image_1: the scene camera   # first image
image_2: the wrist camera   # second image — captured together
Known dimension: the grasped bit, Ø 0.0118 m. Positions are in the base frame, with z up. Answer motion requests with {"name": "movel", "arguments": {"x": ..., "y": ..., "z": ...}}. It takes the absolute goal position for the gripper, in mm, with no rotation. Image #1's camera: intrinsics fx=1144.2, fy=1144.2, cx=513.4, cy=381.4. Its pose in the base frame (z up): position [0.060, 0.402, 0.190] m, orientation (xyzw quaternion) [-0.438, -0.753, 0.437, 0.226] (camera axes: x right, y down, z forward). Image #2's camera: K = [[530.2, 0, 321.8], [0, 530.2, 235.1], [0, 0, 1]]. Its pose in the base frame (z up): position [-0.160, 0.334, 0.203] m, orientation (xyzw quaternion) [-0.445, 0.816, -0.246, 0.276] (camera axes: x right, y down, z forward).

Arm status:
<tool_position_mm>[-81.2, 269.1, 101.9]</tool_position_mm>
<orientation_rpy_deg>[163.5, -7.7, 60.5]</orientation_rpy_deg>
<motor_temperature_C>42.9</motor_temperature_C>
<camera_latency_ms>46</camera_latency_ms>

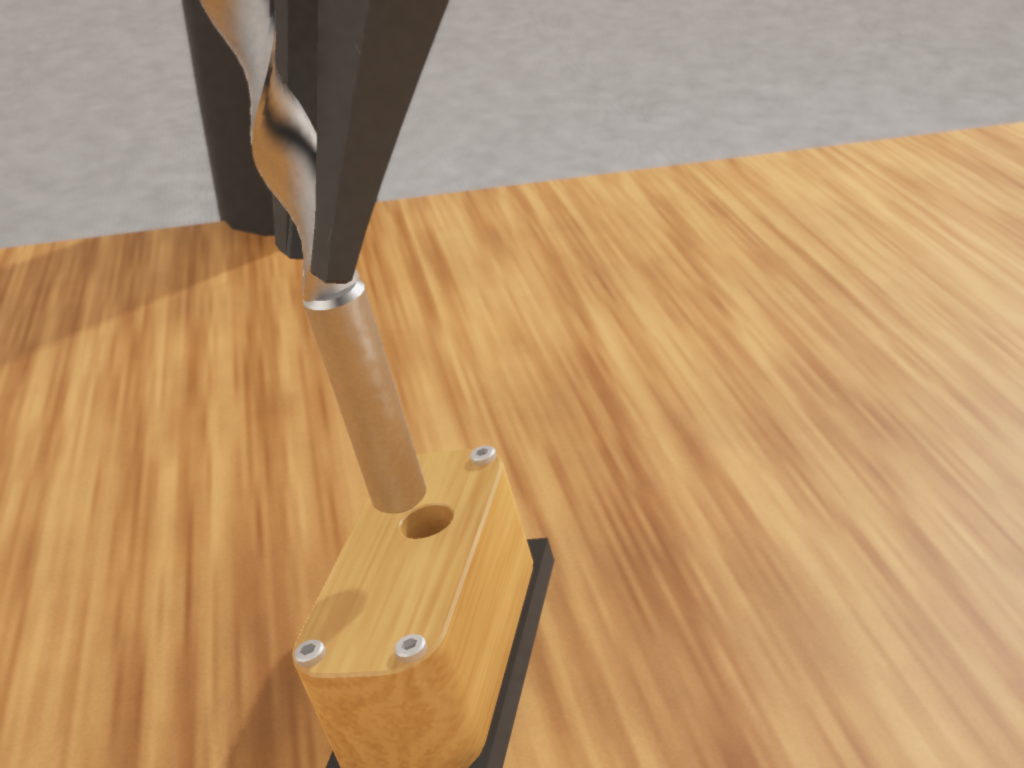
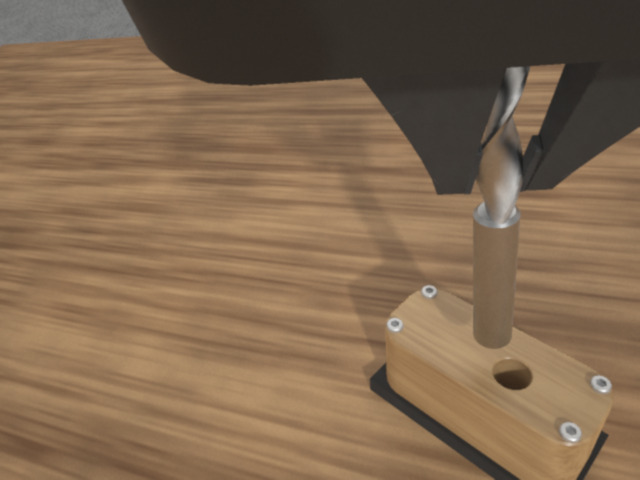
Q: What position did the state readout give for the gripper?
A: [-81.2, 269.1, 101.9]

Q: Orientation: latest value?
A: [163.5, -7.7, 60.5]

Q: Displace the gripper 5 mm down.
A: {"name": "movel", "arguments": {"x": -81.2, "y": 269.1, "z": 96.9}}
